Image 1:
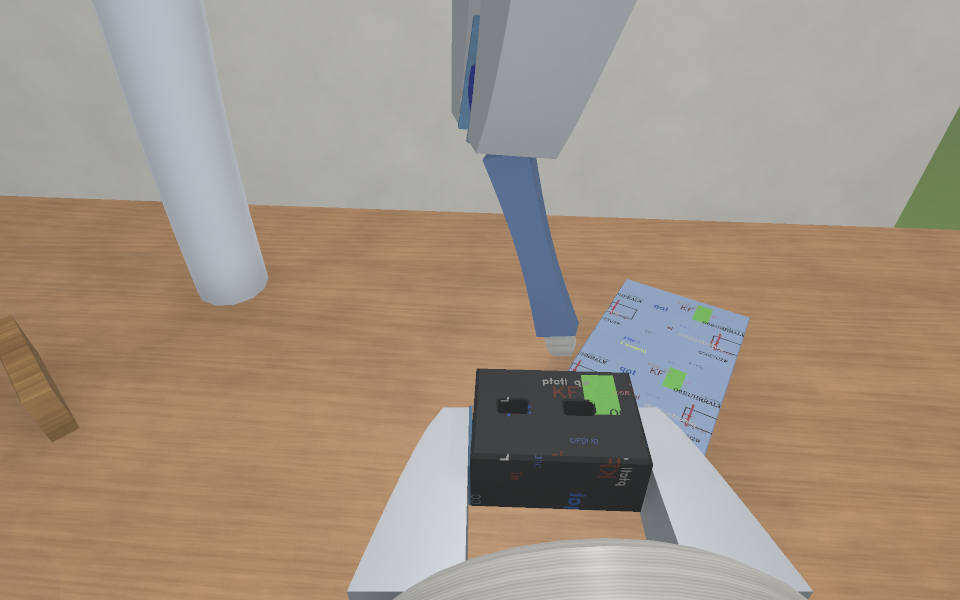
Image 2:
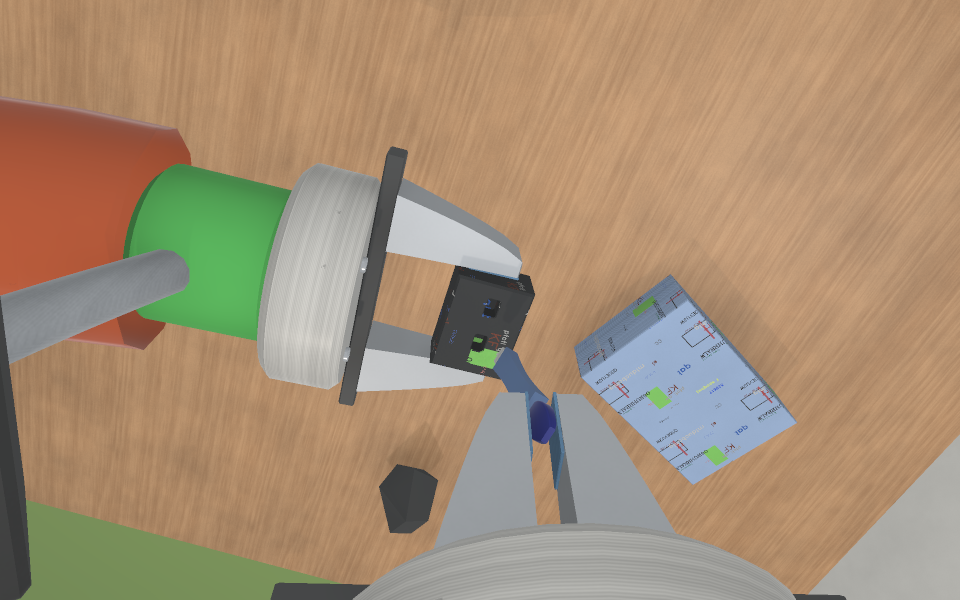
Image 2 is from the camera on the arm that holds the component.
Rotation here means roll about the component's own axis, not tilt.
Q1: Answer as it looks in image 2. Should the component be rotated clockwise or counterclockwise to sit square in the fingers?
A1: Counterclockwise
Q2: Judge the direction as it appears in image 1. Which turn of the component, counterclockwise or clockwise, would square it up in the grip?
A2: Counterclockwise
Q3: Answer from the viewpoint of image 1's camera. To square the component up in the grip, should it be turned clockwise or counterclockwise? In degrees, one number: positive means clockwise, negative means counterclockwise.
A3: -30
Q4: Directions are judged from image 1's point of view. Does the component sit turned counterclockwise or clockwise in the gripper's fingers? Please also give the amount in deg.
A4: Clockwise, 30°
